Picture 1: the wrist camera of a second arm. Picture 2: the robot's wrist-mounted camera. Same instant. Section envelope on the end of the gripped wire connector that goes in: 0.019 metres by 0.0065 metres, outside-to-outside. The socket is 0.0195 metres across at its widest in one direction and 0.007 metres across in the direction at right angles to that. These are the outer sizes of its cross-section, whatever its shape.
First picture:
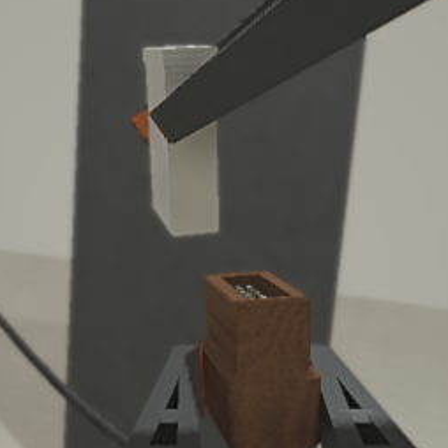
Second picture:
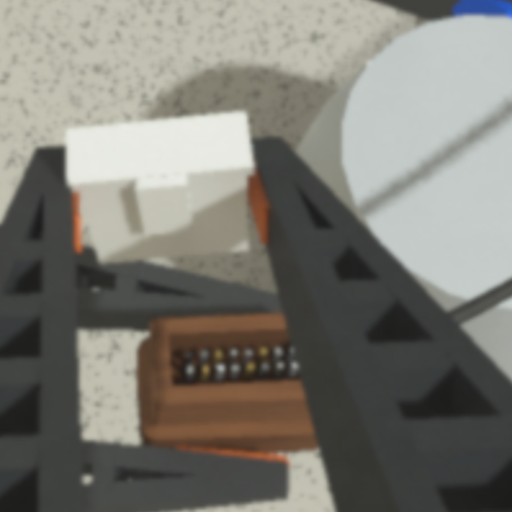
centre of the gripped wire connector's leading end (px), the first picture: [183, 220]
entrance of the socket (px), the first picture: [253, 285]
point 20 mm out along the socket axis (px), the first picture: [249, 161]
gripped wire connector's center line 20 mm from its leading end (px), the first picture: [178, 78]
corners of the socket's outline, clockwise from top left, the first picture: [219, 276], [258, 273], [291, 295], [246, 299]
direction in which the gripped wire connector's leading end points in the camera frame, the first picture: [0.03, 0.95, 0.32]
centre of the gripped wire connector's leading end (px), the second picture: [171, 234]
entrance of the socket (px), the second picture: [243, 356]
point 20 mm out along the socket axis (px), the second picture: [260, 303]
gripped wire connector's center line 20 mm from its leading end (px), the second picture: [160, 164]
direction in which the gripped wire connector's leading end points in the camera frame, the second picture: [0.14, 0.54, 0.83]
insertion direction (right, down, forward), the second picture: [0.03, 0.54, 0.84]
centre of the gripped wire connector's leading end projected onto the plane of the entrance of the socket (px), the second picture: [167, 270]
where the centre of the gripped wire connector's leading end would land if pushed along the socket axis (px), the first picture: [187, 303]
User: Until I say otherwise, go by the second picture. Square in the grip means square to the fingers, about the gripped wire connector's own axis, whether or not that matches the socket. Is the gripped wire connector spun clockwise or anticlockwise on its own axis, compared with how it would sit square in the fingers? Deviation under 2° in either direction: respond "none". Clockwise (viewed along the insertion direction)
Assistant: none
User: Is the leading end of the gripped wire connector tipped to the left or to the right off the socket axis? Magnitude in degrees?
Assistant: right, 6°
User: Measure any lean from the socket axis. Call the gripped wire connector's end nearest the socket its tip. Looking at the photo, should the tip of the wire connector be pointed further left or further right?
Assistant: It should be pointed further left.
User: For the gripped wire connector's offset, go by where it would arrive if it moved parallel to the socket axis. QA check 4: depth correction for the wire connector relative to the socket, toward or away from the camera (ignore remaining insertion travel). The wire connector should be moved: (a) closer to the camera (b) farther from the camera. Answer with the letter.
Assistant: a
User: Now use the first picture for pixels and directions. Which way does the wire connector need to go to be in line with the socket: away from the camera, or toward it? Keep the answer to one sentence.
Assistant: It needs to go away from the camera.
